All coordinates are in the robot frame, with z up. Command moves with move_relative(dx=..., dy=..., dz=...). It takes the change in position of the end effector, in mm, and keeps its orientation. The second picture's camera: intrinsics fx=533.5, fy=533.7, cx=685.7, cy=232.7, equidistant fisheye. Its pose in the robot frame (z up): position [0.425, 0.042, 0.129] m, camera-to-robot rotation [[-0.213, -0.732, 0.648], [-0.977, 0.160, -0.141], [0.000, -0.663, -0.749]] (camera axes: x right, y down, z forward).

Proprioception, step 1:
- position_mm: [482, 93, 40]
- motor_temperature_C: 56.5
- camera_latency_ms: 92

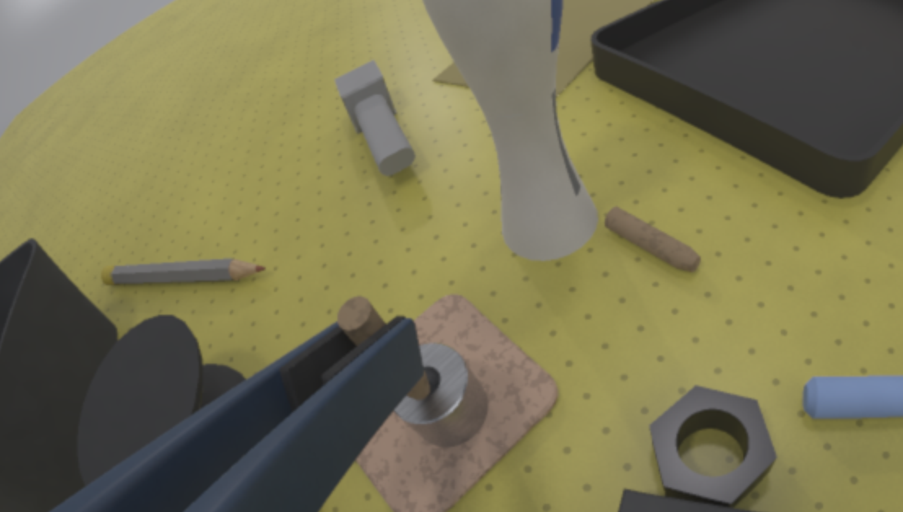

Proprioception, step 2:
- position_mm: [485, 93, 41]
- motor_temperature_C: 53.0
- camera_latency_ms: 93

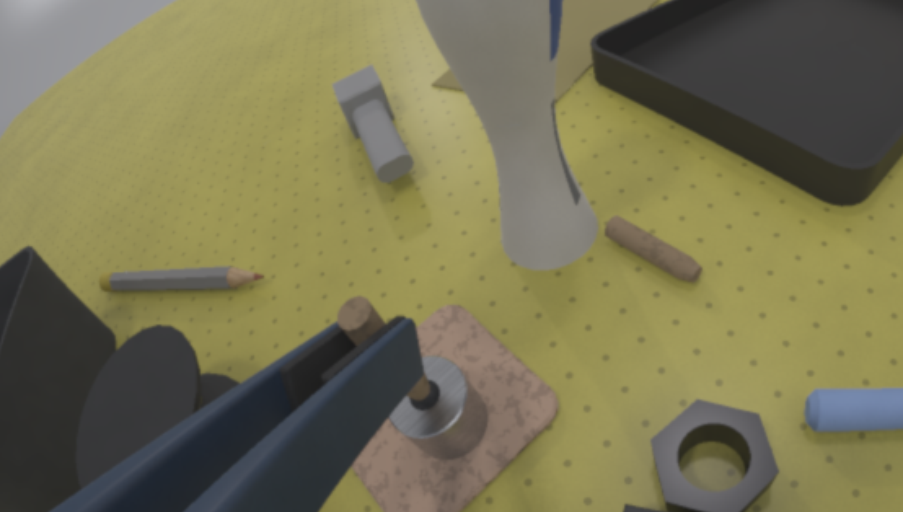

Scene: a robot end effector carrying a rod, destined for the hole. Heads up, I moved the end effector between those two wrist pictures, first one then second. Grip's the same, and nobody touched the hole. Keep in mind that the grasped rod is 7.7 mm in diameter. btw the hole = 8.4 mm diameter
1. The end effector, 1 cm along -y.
move_relative(dx=0, dy=-10, dz=0)
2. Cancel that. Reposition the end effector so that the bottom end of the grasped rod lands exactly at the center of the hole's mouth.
move_relative(dx=0, dy=0, dz=-2)
